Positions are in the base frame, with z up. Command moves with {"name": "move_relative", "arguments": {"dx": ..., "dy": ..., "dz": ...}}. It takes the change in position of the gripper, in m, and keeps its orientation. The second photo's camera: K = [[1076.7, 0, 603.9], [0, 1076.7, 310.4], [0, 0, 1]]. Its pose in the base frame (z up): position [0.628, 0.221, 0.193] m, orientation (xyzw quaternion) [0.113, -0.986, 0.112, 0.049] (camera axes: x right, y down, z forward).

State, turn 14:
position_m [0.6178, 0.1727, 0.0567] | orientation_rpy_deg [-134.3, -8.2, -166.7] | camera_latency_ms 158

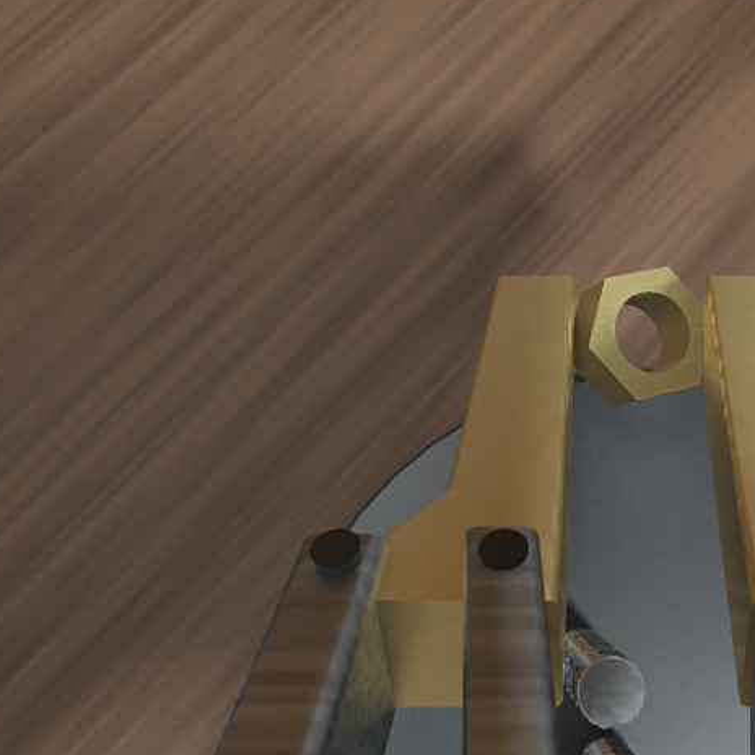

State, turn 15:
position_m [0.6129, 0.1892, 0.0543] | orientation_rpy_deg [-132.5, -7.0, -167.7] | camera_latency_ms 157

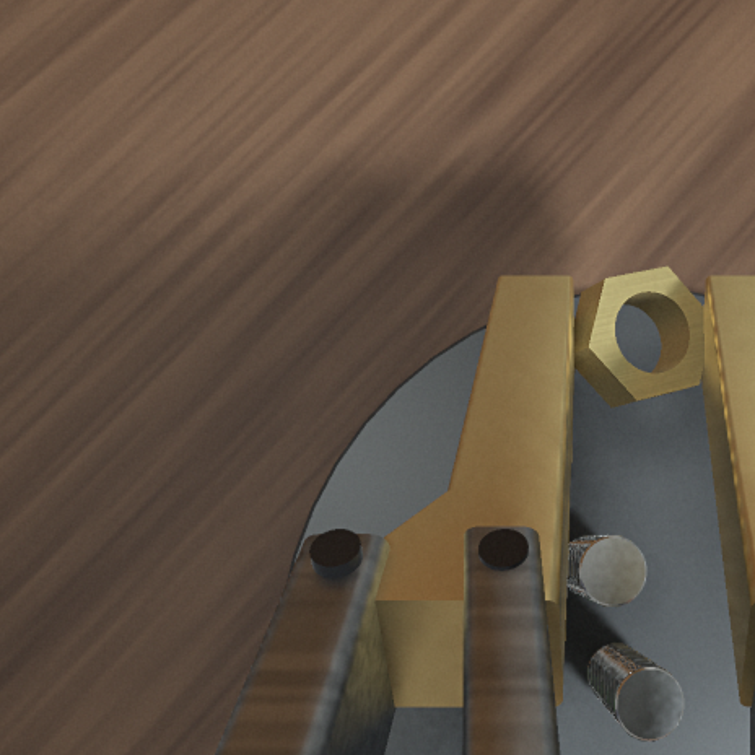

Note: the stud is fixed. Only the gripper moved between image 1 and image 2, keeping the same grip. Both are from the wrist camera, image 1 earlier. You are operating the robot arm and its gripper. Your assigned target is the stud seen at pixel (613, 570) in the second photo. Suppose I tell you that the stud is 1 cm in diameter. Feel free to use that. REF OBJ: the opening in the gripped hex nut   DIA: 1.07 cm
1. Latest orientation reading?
[-132.5, -7.0, -167.7]

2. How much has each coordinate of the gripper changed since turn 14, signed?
[-0.0049, 0.0165, -0.0024]

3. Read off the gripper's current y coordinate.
0.1892
